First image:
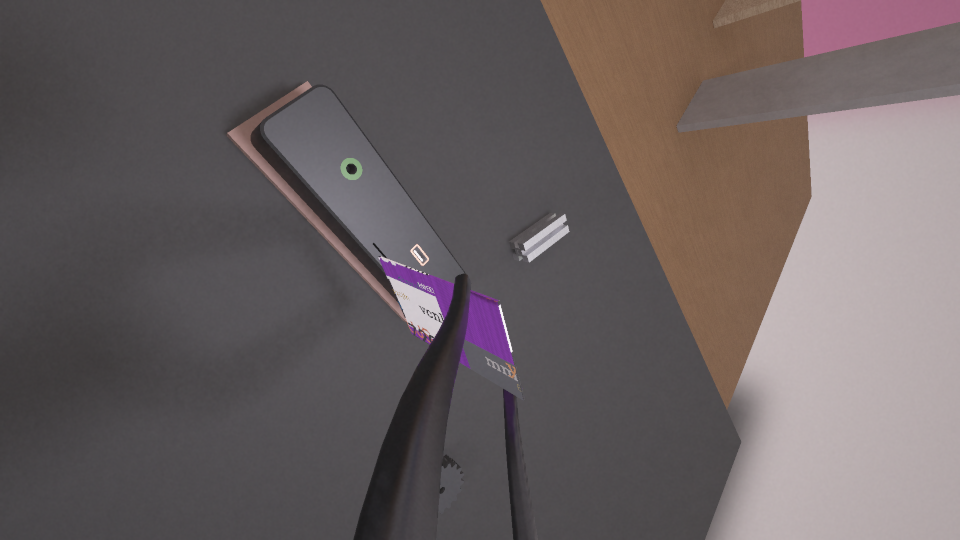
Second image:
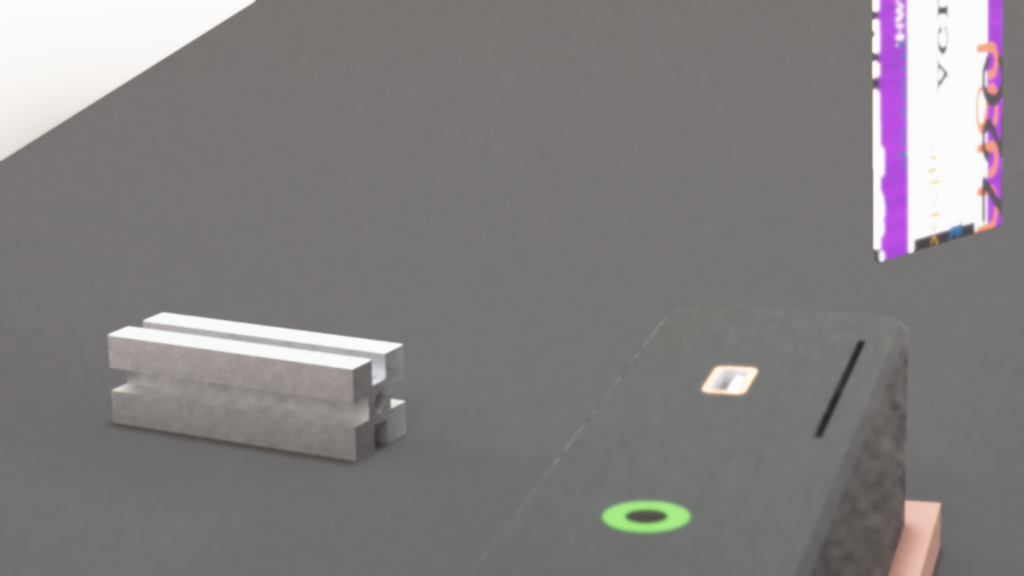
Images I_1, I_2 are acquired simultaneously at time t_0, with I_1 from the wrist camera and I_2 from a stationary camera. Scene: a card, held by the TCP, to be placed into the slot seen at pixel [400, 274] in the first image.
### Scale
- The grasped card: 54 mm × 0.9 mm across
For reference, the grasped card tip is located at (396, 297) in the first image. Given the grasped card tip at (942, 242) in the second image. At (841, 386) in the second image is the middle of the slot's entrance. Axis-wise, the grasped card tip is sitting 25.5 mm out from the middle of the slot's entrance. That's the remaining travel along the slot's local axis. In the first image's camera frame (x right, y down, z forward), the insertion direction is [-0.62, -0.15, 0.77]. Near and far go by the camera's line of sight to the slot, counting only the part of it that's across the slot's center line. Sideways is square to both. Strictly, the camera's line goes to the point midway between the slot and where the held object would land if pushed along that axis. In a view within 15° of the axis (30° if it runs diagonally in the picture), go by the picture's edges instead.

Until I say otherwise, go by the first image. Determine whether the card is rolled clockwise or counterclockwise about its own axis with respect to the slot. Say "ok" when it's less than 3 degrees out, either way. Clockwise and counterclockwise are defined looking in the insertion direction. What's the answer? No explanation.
Clockwise
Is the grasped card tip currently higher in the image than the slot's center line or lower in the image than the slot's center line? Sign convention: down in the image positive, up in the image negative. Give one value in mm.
+13.2
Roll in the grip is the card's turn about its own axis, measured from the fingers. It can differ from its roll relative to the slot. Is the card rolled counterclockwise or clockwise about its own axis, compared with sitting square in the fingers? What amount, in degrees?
Clockwise, 2 degrees
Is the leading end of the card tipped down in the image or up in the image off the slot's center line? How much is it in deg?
Up, 1 degree
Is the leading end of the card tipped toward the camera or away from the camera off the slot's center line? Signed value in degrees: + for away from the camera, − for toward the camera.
-7
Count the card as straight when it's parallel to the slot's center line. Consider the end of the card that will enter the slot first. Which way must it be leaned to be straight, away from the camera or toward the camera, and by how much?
Away from the camera, 7°
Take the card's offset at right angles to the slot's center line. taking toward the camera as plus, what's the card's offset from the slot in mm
+10.0 mm
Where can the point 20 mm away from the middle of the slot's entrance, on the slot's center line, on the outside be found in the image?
(415, 280)
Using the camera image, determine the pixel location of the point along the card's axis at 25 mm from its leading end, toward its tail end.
(422, 310)
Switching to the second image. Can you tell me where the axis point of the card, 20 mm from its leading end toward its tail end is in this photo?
(941, 114)
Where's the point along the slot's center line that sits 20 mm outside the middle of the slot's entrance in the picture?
(842, 266)
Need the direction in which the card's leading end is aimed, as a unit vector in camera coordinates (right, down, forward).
[0.02, 0.99, 0.13]
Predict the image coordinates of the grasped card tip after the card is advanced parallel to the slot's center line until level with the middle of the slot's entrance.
(938, 398)
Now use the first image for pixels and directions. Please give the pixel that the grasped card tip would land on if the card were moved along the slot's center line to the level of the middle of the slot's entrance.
(378, 288)
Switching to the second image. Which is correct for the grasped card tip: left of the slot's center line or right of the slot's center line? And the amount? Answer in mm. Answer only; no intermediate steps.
Right, 15.5 mm
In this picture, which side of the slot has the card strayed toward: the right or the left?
It has strayed toward the right.
